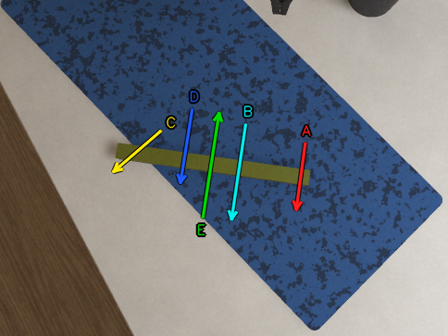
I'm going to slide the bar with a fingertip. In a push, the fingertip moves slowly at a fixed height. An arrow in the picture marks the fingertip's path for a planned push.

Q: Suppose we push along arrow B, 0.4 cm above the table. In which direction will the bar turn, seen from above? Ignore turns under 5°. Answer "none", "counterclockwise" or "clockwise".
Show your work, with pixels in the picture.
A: The push goes from [245, 124] to [231, 219].
In the picture, it goes mostly down.
The center of mass is at [213, 164].
The push's line passes right of the center of mass.
Pushing down, right of the center of mass, turns it clockwise.
Answer: clockwise
